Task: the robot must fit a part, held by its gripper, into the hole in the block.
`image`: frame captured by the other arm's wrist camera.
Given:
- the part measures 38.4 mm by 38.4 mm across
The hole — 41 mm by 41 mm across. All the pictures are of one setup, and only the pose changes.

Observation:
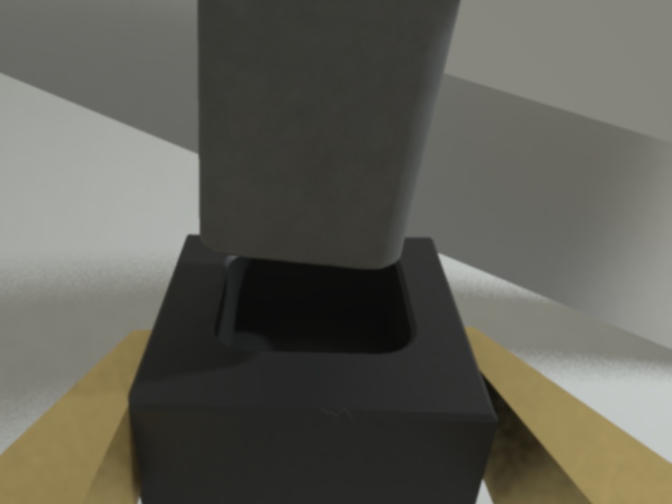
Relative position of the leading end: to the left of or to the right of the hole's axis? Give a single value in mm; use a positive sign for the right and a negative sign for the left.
-2.6
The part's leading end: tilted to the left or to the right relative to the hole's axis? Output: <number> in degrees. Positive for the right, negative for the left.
-4.7
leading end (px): (302, 214)

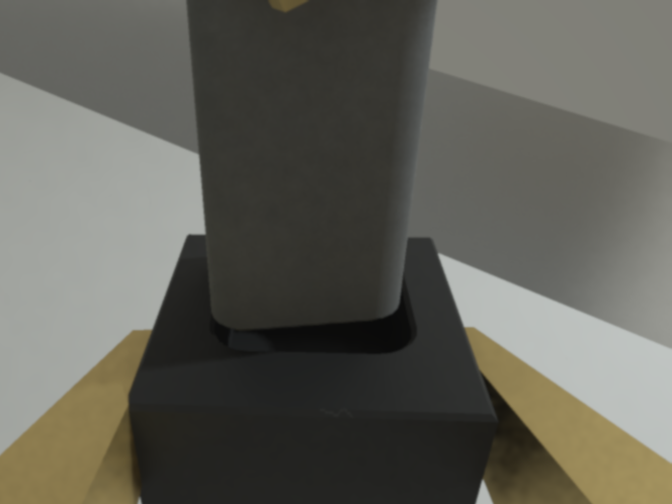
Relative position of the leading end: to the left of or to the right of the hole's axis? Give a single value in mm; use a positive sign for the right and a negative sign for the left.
-3.6
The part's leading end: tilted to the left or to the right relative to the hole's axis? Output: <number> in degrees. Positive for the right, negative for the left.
0.0
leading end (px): (296, 277)

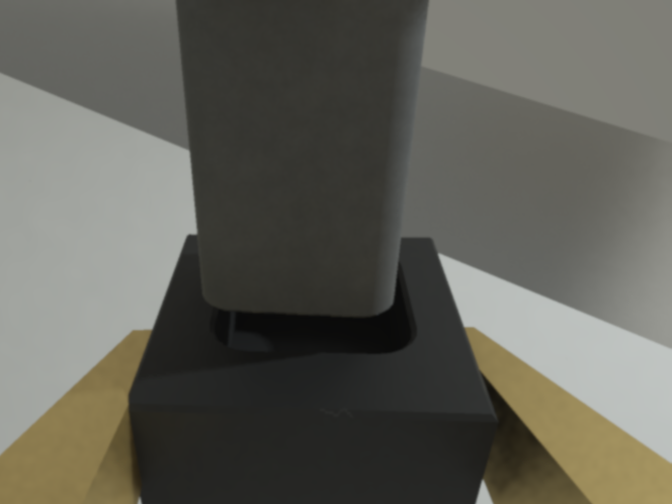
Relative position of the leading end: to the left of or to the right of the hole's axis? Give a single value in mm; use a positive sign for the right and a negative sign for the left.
-2.7
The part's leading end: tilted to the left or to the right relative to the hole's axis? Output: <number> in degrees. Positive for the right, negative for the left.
0.1
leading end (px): (300, 267)

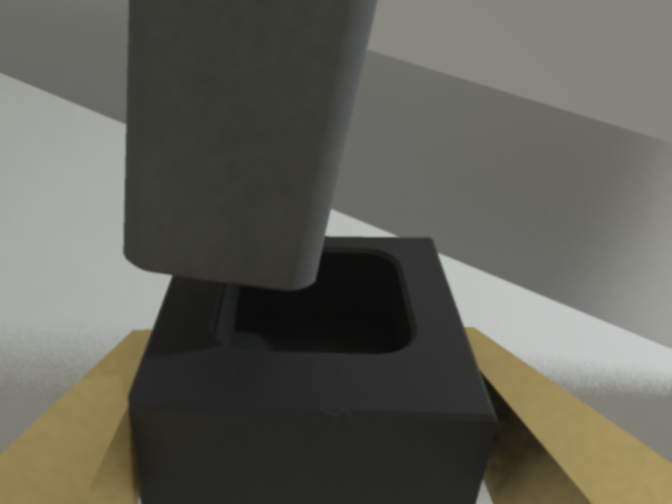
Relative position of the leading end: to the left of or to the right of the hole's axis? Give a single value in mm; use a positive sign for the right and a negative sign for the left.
-19.0
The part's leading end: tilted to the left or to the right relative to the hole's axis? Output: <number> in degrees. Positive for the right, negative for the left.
-9.4
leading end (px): (225, 239)

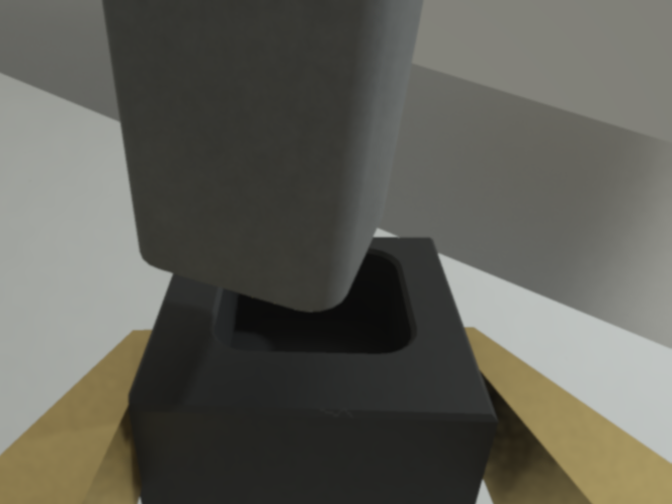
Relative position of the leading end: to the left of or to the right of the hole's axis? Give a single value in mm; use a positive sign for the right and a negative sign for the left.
-9.3
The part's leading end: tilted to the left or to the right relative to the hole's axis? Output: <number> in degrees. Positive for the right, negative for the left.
-2.8
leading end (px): (267, 231)

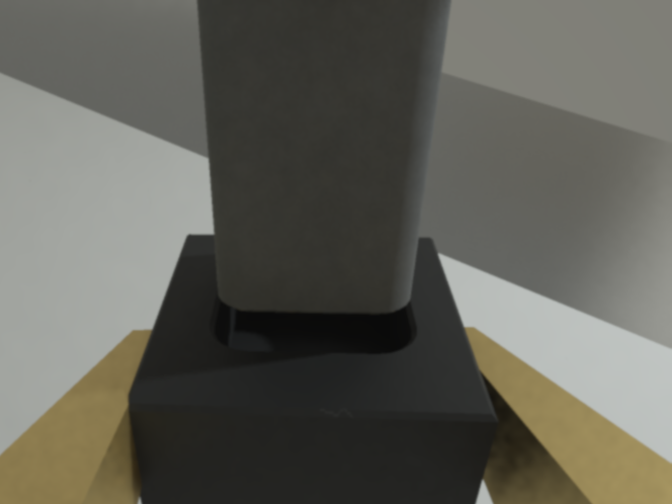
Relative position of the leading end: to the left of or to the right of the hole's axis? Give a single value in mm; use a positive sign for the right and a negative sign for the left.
0.0
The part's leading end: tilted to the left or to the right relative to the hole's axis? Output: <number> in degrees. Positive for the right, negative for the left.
0.0
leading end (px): (313, 265)
